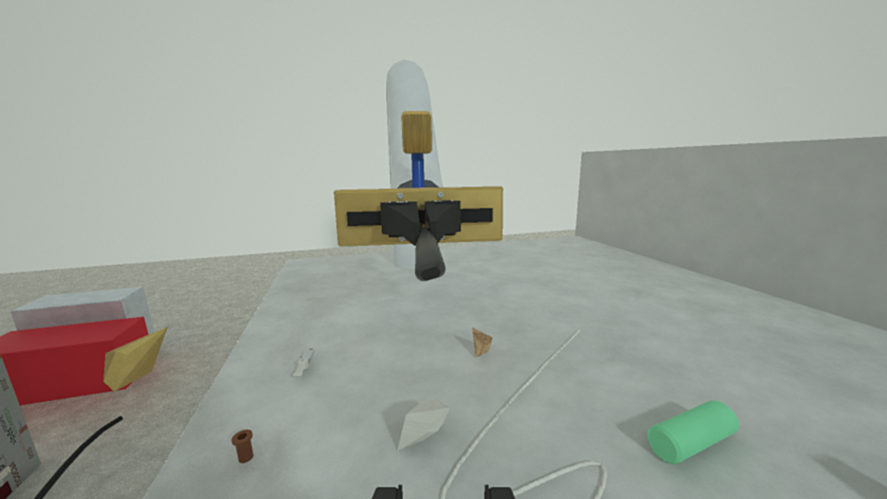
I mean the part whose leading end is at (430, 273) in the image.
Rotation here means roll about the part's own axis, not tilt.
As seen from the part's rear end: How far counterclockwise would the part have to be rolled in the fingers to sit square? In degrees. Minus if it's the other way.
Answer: 14

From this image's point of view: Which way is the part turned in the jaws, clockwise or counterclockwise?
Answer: Counterclockwise

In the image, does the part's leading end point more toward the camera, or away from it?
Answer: Toward

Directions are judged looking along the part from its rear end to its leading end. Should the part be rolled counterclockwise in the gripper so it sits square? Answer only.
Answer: Yes

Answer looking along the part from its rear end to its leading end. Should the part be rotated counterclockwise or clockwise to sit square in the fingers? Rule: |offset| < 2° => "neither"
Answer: Counterclockwise
